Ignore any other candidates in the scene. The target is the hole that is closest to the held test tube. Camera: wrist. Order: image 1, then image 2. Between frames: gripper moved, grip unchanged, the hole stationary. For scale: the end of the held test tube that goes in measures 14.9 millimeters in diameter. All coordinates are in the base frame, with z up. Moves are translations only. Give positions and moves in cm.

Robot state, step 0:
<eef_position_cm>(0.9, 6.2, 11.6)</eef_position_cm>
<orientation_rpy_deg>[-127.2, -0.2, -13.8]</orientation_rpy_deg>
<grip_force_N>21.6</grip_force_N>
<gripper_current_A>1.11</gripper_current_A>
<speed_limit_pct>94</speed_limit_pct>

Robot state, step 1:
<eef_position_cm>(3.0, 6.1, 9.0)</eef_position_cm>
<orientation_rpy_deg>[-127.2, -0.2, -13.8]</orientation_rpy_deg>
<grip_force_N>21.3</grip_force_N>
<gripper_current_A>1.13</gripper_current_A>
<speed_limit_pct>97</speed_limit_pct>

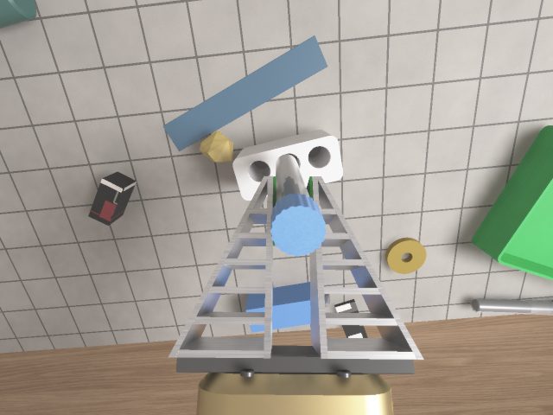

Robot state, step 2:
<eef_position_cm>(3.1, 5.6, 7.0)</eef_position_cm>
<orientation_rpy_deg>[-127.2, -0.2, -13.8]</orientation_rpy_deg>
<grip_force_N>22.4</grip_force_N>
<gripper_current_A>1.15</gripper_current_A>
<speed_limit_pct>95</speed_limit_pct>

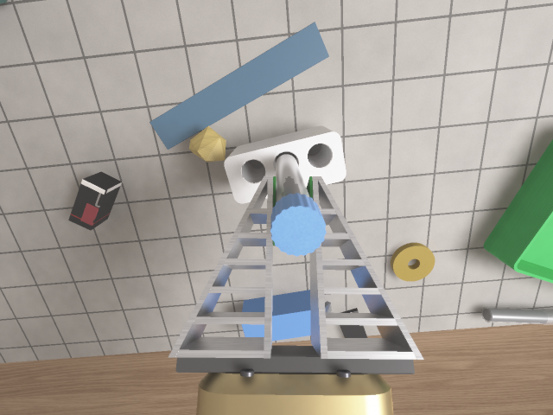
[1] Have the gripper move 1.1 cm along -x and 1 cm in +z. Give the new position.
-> (2.0, 5.6, 8.0)
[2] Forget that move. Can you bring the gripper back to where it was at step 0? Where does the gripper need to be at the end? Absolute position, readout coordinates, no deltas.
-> (0.9, 6.2, 11.6)
